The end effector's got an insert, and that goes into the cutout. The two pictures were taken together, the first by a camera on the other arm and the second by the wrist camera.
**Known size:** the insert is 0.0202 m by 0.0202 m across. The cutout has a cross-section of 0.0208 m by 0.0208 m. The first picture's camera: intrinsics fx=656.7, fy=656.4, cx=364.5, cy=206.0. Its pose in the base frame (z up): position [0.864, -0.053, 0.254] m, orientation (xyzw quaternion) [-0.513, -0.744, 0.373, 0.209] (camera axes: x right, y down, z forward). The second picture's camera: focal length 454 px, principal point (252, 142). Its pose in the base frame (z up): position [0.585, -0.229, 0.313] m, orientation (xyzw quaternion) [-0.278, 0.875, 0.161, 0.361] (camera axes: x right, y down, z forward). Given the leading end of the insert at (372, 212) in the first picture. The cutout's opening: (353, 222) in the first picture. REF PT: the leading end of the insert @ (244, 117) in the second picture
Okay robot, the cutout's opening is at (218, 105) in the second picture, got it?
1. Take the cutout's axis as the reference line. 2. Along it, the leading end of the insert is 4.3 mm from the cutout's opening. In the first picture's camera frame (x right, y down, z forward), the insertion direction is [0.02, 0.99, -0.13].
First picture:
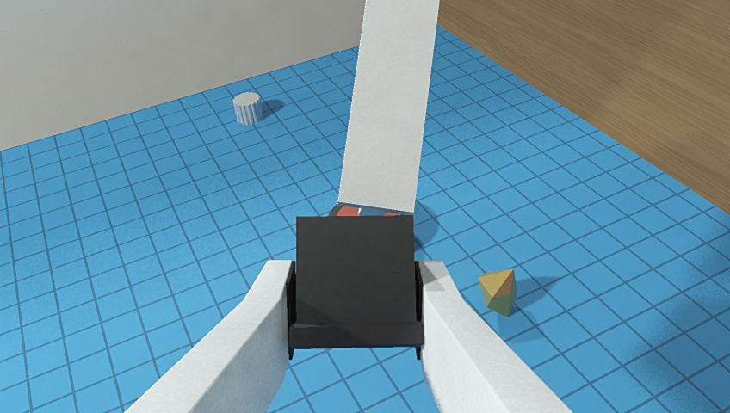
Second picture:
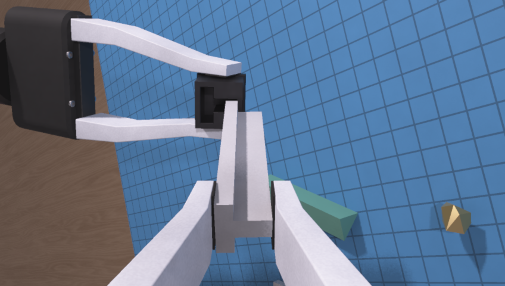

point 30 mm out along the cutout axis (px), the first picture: (351, 107)
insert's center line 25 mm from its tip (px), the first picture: (384, 125)
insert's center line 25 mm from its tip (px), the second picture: (243, 134)
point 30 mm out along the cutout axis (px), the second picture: (214, 116)
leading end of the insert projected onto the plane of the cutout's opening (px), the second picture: (244, 116)
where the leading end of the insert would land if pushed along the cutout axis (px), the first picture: (373, 227)

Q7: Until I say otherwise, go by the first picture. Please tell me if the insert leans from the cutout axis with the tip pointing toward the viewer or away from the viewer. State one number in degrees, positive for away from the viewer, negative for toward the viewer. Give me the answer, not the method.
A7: -1

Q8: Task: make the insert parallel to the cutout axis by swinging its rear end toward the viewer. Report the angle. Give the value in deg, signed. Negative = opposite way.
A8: +1

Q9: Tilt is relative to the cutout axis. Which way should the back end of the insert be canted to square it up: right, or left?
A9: It should be canted left.

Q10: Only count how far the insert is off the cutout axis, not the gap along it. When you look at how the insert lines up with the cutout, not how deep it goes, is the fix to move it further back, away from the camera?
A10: No

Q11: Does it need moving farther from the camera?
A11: No.

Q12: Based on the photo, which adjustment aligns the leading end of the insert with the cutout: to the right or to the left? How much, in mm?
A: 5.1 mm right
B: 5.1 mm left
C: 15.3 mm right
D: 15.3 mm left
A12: B

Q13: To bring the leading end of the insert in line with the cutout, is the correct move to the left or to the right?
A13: left

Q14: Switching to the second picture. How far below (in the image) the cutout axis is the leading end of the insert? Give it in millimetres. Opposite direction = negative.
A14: +6.1

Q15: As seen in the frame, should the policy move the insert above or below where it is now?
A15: Above
